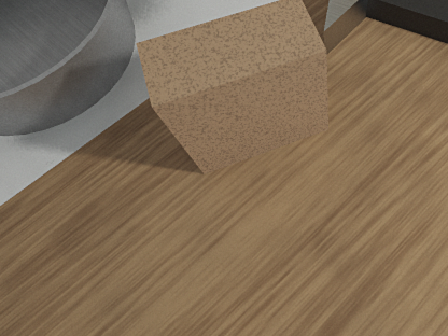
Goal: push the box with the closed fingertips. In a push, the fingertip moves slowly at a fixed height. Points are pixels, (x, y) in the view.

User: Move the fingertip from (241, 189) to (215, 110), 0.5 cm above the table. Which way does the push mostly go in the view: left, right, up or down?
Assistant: up

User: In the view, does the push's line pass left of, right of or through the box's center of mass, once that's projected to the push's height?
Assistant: Left of it

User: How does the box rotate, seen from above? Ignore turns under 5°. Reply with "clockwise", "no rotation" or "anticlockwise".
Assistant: clockwise
